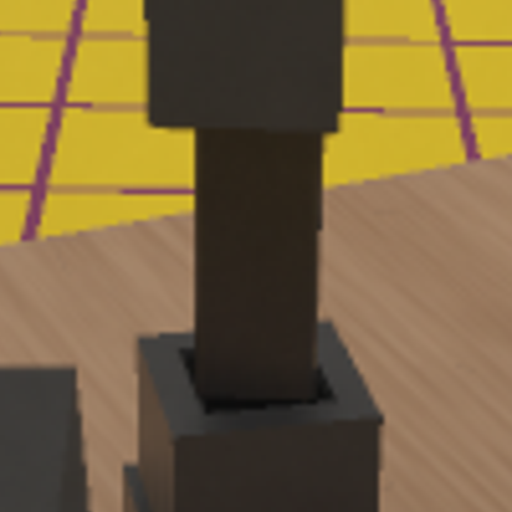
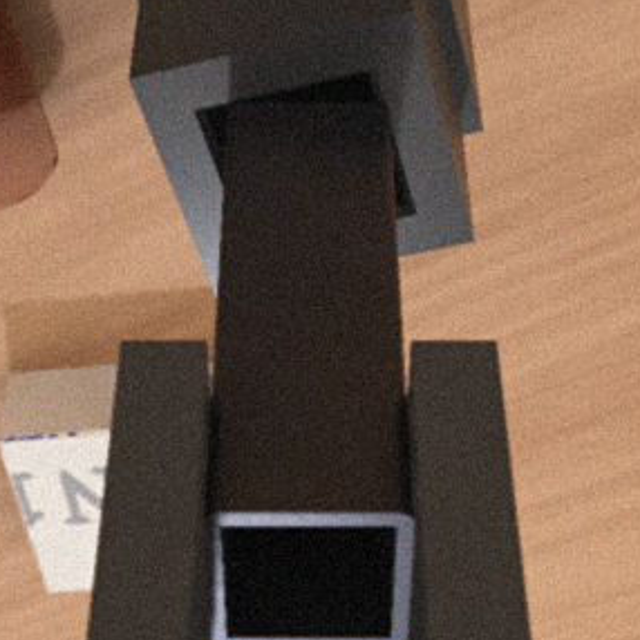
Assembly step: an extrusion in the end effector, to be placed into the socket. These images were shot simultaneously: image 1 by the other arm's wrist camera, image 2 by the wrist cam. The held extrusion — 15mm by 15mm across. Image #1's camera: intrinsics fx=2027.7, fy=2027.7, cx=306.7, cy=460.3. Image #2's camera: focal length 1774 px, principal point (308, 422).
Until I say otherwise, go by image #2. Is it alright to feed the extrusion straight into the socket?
No. Turn the extrusion 15° counterclockwise, as seen from its rear end. Then push it straight in.
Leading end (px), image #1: (257, 369)
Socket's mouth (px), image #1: (255, 374)
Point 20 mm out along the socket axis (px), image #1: (258, 233)
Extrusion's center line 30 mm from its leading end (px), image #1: (261, 152)
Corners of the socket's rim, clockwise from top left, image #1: (184, 351), (300, 341), (329, 398), (207, 410)
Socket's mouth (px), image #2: (308, 163)
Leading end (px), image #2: (308, 169)
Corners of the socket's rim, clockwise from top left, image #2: (203, 114), (368, 76), (407, 210), (252, 244)
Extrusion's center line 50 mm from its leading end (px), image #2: (308, 566)
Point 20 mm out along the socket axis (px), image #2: (308, 299)
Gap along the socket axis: 0.001 m
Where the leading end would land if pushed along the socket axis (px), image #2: (308, 165)
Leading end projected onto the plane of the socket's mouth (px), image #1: (257, 374)
